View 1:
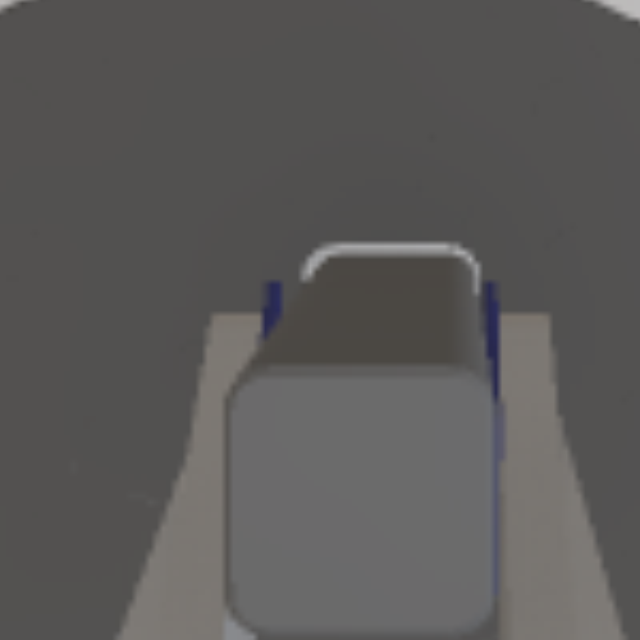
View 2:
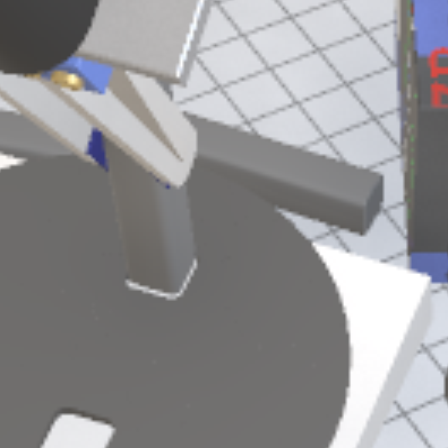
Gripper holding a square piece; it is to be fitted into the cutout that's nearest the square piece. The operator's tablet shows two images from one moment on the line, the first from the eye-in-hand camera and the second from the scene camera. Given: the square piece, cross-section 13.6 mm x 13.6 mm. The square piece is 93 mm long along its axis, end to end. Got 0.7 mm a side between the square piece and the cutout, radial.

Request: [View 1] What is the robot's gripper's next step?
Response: It's lined up and straight, so slide it straight in.
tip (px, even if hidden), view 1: [395, 334]
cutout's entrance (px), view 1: [391, 333]
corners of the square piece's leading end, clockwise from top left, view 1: [319, 258], [471, 258], [471, 409], [319, 409]
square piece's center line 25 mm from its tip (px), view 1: [388, 364]
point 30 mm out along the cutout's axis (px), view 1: [383, 370]
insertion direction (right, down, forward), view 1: [0.00, -0.06, 1.00]
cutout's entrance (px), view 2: [161, 268]
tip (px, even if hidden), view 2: [162, 268]
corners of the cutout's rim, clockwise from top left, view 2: [144, 237], [201, 253], [178, 300], [120, 284]
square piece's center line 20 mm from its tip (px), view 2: [154, 218]
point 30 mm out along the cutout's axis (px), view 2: [149, 191]
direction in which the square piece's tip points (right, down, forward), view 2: [-0.01, 0.49, 0.87]
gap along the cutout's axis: 0.2 mm
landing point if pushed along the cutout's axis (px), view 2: [162, 269]
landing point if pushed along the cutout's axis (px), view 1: [395, 334]
